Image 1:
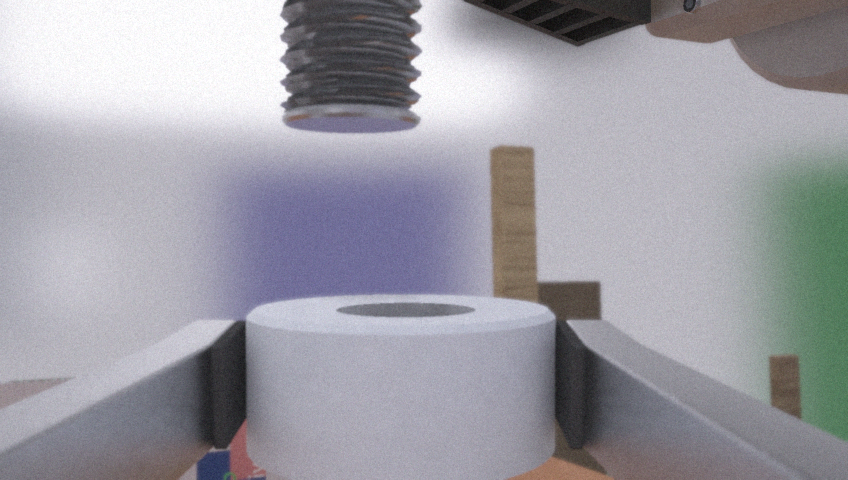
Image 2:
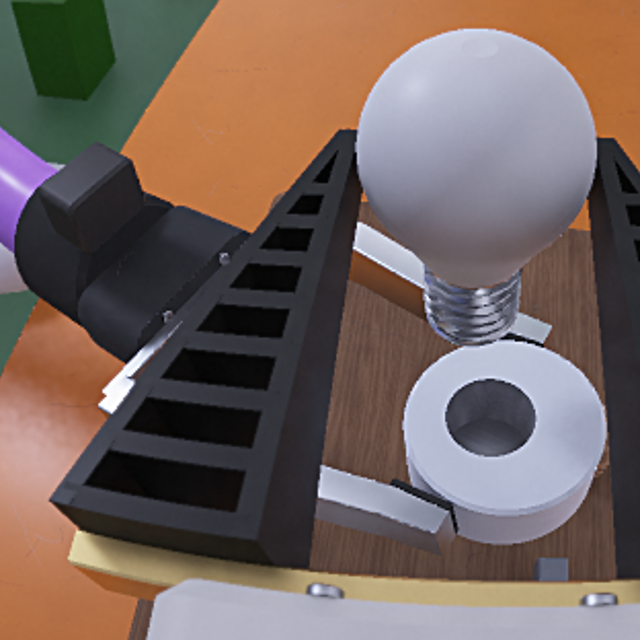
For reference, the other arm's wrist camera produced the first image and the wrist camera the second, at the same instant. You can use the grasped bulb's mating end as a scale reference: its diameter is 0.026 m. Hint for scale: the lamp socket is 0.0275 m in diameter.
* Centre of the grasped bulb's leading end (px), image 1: [351, 126]
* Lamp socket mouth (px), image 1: [405, 309]
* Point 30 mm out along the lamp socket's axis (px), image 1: [405, 157]
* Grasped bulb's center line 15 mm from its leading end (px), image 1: [351, 42]
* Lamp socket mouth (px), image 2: [490, 416]
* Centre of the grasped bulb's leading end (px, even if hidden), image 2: [471, 311]
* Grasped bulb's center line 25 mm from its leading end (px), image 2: [473, 250]
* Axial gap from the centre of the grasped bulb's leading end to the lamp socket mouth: 34.5 mm
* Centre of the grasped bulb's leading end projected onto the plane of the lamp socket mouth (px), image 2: [469, 377]
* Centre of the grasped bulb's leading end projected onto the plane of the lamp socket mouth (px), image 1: [351, 316]

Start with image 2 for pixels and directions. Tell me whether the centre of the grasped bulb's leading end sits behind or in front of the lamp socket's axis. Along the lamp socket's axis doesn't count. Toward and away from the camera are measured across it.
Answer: Behind

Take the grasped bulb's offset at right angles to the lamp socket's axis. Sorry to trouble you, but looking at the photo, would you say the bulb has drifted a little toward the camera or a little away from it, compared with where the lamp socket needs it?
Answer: away

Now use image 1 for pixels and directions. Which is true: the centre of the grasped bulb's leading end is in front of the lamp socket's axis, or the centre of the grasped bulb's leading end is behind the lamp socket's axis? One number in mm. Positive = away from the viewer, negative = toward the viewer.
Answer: -11.6

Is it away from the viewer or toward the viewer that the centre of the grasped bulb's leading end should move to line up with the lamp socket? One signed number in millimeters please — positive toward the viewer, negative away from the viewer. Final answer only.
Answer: -11.6
